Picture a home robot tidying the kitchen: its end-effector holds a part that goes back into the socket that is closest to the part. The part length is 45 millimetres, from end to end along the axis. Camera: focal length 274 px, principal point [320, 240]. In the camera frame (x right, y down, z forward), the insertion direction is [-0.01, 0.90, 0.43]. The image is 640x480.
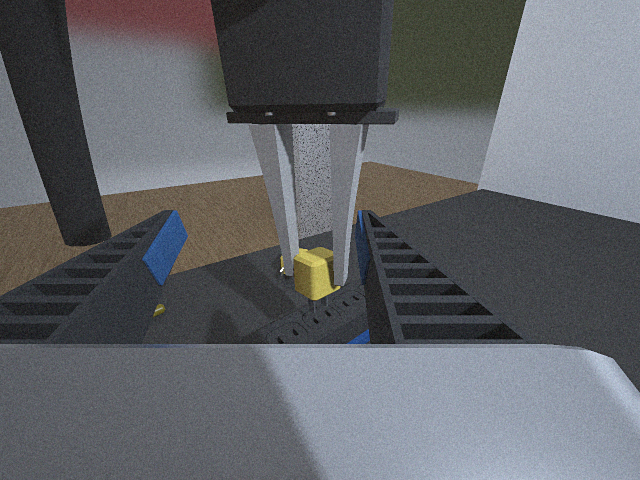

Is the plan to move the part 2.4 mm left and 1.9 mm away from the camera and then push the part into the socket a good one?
No. That move goes the wrong way. Swing the part's upper end 6° towards the camera, pivoting on its tip. Turn it 3° clockwise, as seen from its upper end. Shift the part 2.4 mm right and 1.9 mm away from the camera. Then push it straight in.

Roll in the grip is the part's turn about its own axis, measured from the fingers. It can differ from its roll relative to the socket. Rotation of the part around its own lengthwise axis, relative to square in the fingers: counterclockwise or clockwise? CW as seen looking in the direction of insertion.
Clockwise

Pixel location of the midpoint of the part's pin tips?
[318, 308]

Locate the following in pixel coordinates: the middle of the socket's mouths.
[321, 316]

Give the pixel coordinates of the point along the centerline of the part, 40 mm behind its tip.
[317, 260]

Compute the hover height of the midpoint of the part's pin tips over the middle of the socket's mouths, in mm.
9.5 mm

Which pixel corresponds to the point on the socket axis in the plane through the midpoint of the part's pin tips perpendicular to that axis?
[321, 306]

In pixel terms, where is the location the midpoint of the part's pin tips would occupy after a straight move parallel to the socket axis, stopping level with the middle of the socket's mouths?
[318, 318]
